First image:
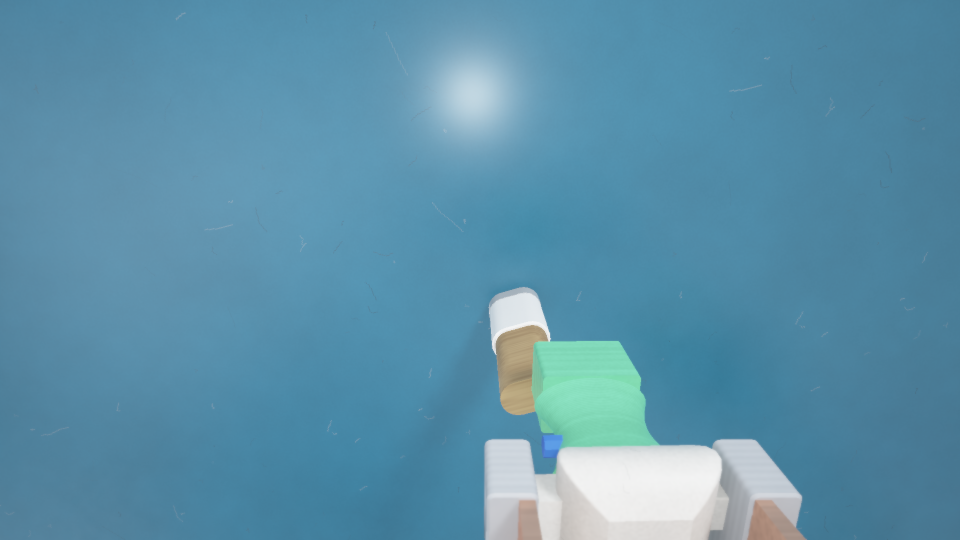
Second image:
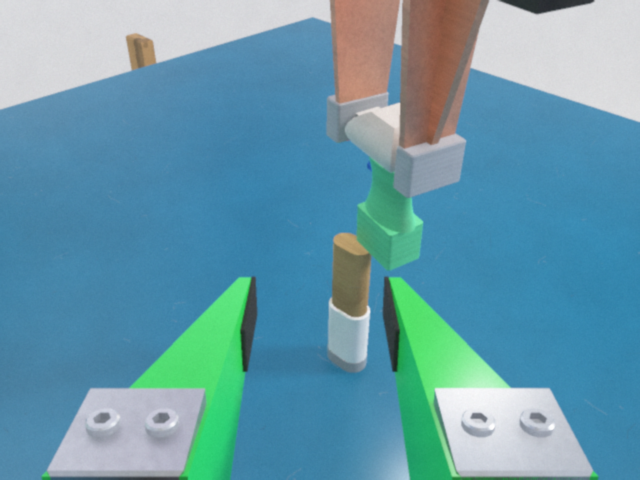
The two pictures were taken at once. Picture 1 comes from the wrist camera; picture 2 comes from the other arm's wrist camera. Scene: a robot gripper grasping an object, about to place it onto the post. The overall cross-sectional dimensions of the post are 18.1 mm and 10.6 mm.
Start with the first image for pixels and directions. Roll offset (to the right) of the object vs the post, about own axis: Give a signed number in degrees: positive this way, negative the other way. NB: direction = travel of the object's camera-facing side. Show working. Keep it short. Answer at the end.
Across its leading end, its midline runs from (532,367) to (617,366)
Matched to the post, that would run from (533,378) to (617,355)
So it's rolled about 17° to the right
=> 17

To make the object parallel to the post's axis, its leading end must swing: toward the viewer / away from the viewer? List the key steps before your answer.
If it were straight, the object would be seen about 29° from end-on
It's seen about 32° from end-on
Its tail end leans 32 - 29 = 3° away from the viewer, so its leading end points toward the viewer
=> away

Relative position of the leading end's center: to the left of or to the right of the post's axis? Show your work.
Leading end at (575,366), post at (531,395)
Gap along the axis ≈ 1.3 mm
Pushed straight on, it lands at (574,364)
Its miss has a component of 49.3 px to the right
Scale that way ≈ 3.57 px/mm
Offset = 49.3 / 3.57 = 13.8 mm
=> right

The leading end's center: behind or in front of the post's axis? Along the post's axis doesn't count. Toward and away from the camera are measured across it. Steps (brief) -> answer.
The first image: leading end at (575,366), post at (531,395)
The second image: leading end at (387,248), post at (352,243)
Let g be the gap along the axis, d the offset away from the first image's camera, and s the offset to the right in the first image
s ≈ 13.8 mm
In the first image it looks -5.5 mm out along the axis: 0.51 g + 0.86 d - 0.07 s = -5.5
In the second image it looks -1.4 mm out along the axis: 0.8 g - 0.47 d - 0.38 s = -1.4
Solving: g = 1.3 mm, d = -6.0 mm
=> in front
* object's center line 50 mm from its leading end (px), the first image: (627,498)
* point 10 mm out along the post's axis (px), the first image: (535,414)
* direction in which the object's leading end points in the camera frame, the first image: [-0.03, -0.35, 0.94]
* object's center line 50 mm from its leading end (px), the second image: (394,144)
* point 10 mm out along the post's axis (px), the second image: (353,224)
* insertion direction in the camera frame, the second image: [-0.01, 0.80, 0.60]
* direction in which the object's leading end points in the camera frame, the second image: [0.01, 0.77, 0.63]
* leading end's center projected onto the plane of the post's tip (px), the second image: (386,251)
